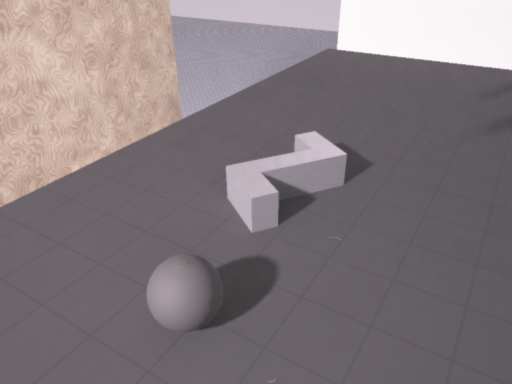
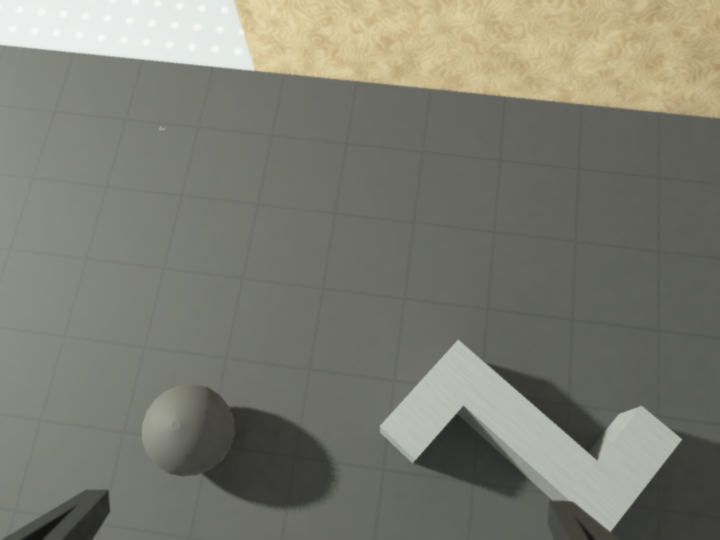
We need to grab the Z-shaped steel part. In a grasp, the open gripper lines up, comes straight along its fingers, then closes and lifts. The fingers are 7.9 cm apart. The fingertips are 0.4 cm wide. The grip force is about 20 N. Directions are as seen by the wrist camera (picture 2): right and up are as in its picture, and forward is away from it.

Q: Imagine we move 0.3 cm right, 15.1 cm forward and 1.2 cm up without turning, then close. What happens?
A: A finger hits the Z-shaped steel part on the way in.
